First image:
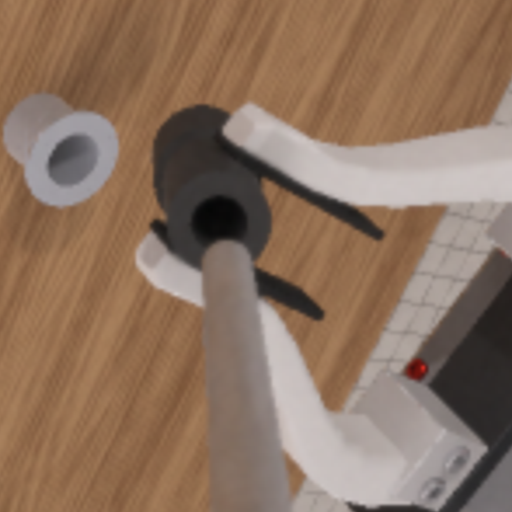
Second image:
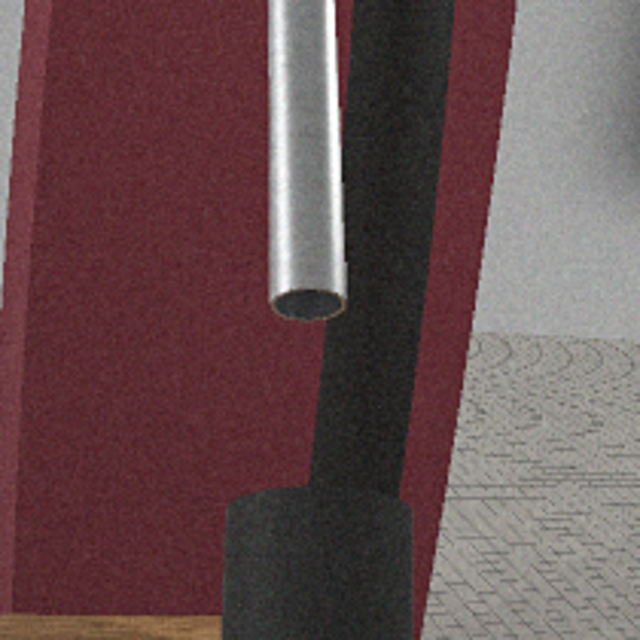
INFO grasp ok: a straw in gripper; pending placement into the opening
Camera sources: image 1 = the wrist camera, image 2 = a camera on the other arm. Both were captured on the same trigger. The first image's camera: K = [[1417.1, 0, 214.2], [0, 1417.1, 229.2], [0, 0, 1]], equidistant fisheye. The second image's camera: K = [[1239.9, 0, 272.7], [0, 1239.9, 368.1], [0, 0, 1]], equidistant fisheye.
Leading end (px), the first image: [226, 264]
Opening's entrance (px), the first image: [219, 223]
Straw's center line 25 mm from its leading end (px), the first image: [232, 320]
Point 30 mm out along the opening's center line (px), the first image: [232, 275]
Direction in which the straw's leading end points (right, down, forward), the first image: [-0.02, -0.23, 0.97]
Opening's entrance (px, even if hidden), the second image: [318, 512]
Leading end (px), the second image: [308, 305]
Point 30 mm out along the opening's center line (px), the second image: [322, 197]
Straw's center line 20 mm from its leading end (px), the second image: [304, 116]
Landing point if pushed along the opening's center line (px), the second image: [305, 509]
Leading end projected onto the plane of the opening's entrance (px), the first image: [219, 233]

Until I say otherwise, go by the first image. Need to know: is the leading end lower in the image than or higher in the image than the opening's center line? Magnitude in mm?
1 mm lower

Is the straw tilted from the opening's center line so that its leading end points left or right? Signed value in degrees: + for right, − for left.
2

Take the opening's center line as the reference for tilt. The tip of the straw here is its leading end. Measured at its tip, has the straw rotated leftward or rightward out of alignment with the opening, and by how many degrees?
Rightward, 2°

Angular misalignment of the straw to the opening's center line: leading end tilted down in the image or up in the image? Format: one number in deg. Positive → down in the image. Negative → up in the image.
-1
